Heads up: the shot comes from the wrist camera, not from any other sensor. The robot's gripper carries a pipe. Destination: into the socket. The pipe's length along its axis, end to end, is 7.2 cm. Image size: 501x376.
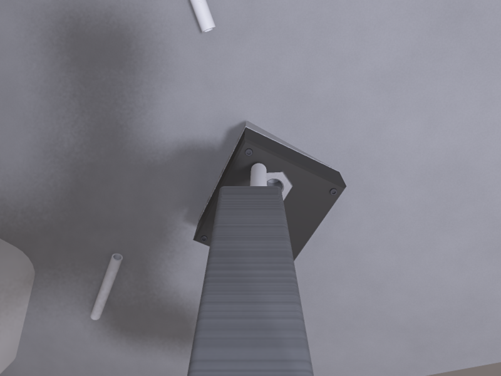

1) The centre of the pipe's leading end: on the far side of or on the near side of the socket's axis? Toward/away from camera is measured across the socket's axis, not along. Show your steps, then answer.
Tip at [258, 170], socket at [274, 187]
Gap along the axis ≈ 0.2 mm
Pushed straight in, it lands at [258, 170]
Its miss has a component of 17.9 px to the near side
Scale that way ≈ 1.65 px/mm
Offset = 17.9 / 1.65 = 10.8 mm
Final answer: near side
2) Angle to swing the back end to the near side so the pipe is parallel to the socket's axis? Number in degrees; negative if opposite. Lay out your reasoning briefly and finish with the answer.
If it were straight, the pipe would be seen about 24° from end-on
It's seen about 24° from end-on
Its back end leans 24 - 24 = 0°
Final answer: 0
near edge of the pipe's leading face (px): [258, 163]
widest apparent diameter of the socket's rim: 17 px
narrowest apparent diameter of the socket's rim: 15 px
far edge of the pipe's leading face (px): [259, 177]
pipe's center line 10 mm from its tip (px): [258, 178]
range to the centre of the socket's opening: 18.7 cm
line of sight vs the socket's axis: 27°
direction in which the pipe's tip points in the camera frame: [0.03, -0.46, 0.89]
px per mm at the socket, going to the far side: 1.6
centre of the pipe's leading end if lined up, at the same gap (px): [274, 187]
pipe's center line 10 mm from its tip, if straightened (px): [258, 178]
